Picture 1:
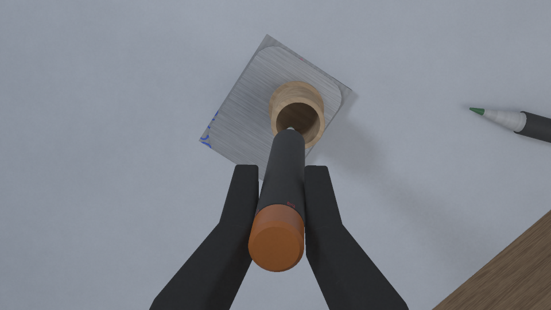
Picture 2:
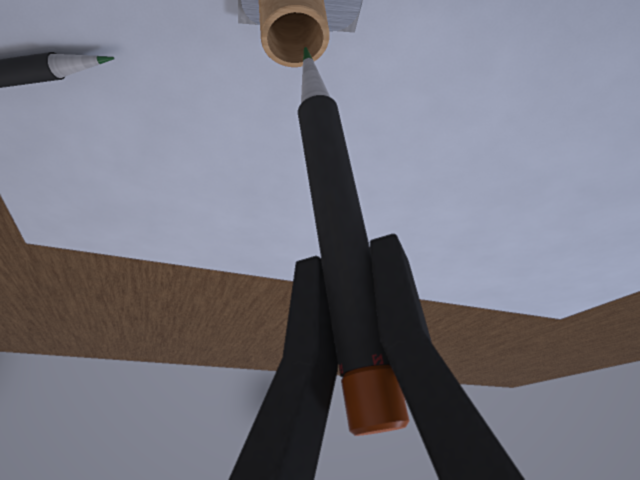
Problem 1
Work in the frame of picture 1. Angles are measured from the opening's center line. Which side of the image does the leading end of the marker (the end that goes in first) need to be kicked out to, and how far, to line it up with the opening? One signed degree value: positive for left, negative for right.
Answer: 2°
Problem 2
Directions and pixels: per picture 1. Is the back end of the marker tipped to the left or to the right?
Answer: left
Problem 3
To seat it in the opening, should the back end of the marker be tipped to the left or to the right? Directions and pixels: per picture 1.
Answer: right
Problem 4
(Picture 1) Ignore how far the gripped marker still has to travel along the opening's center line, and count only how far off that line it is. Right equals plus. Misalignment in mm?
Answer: -3 mm
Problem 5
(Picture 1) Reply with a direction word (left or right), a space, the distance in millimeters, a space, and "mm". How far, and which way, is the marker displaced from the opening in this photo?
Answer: left 3 mm
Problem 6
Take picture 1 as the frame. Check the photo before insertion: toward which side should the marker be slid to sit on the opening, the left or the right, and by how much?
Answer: The right, 3 mm
